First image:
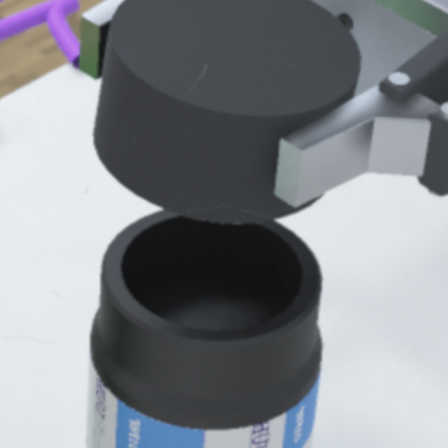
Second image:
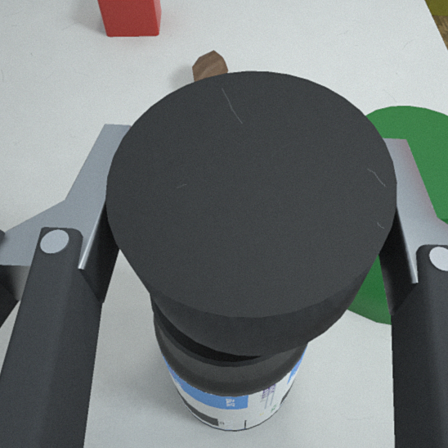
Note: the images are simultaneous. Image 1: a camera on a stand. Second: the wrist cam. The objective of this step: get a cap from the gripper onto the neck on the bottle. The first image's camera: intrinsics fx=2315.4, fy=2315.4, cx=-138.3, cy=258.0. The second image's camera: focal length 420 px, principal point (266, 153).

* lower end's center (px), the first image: (213, 149)
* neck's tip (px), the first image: (211, 270)
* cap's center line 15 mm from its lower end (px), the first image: (224, 96)
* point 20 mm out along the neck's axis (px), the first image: (216, 205)
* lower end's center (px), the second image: (255, 235)
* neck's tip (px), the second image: (234, 275)
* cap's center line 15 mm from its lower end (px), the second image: (253, 206)
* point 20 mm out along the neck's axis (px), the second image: (234, 243)
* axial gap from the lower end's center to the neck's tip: 31.6 mm
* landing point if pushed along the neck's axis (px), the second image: (251, 287)
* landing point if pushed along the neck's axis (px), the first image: (205, 252)
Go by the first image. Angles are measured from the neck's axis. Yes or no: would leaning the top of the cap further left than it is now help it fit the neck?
yes
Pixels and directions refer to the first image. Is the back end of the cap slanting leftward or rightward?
It slants rightward.
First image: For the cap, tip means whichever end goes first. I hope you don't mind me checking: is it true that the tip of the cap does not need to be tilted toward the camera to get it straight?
Yes
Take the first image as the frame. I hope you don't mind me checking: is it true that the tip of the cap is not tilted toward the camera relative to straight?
No
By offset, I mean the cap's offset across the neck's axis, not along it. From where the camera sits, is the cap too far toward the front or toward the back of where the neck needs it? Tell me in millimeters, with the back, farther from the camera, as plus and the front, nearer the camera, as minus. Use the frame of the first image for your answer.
+6.6 mm
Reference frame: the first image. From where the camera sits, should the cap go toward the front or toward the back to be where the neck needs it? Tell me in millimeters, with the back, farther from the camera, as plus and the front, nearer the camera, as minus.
-6.6 mm
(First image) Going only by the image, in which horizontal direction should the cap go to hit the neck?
Rightward
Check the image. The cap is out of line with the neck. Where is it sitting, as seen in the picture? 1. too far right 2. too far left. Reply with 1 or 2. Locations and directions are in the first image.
2
